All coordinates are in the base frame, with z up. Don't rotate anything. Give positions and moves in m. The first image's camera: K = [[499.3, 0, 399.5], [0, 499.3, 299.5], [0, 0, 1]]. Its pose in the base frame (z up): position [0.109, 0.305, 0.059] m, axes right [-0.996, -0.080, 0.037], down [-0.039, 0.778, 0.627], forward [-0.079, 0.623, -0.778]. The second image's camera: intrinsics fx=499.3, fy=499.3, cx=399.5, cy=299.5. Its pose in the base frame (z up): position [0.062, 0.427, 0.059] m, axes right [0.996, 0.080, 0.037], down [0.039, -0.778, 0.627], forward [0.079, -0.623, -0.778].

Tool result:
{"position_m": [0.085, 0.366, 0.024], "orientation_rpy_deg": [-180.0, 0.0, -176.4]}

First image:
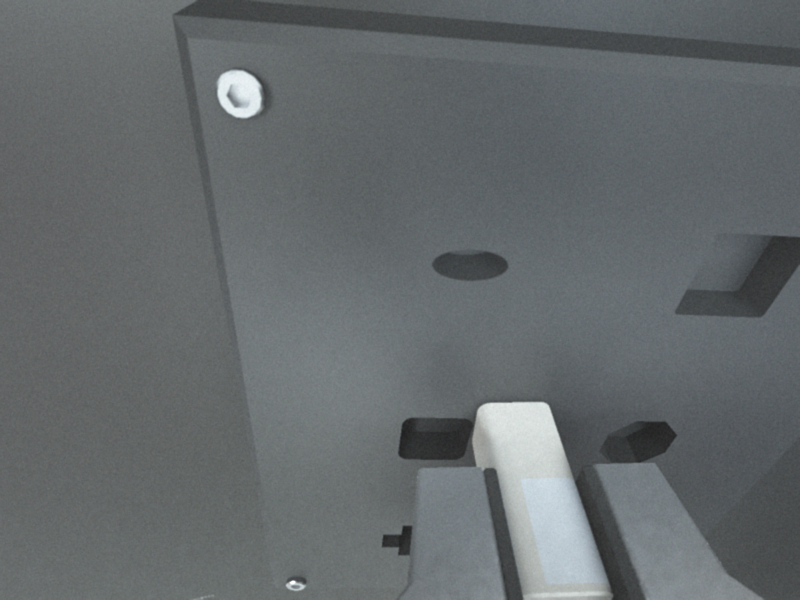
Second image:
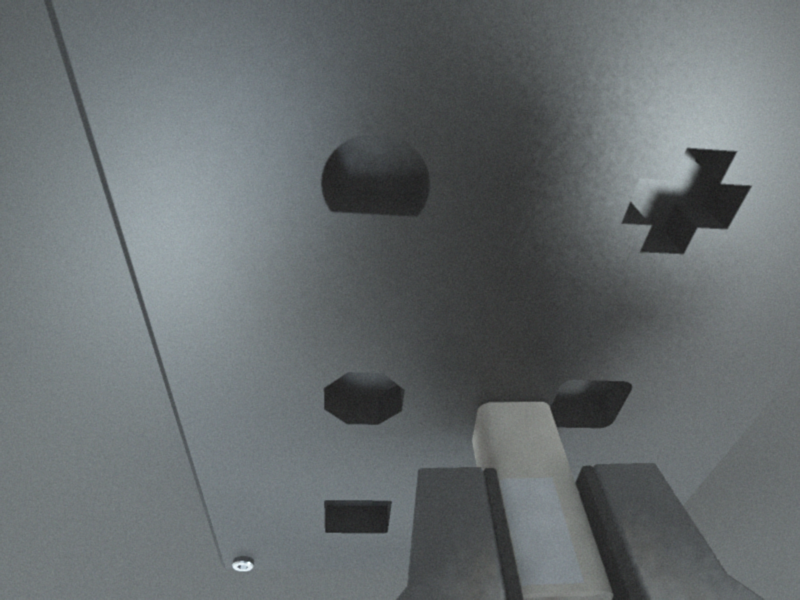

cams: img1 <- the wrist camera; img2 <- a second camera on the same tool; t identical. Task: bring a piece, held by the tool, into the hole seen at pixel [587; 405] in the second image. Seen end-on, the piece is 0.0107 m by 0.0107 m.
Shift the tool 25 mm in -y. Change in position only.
[0.000, -0.025, 0.000]
